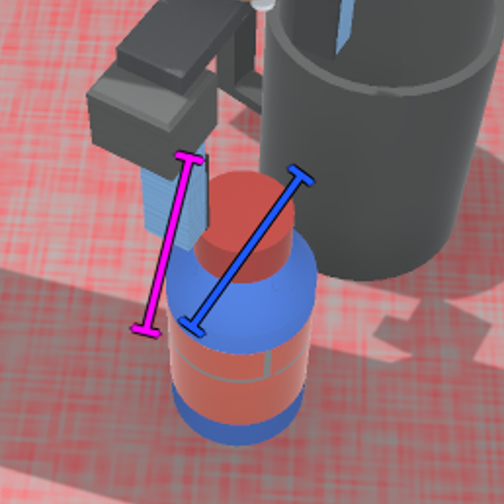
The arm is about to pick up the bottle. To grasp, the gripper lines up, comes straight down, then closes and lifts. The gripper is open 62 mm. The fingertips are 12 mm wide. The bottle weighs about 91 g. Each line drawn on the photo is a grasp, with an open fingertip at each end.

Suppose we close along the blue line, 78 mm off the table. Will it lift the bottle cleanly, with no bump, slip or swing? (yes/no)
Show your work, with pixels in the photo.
Open fingertips: [191, 327] and [301, 175]
Way in: clear.
The fingers overlap it by 20 mm from their tips.
Width at the pads: 31 mm
Once gripped, the pads press on it about 30° from head-on.
Weight: about 91 g
Center of mass: [239, 319], 1 mm horizontally from the middle of where it's gripped
The pads can hold that.
Answer: yes
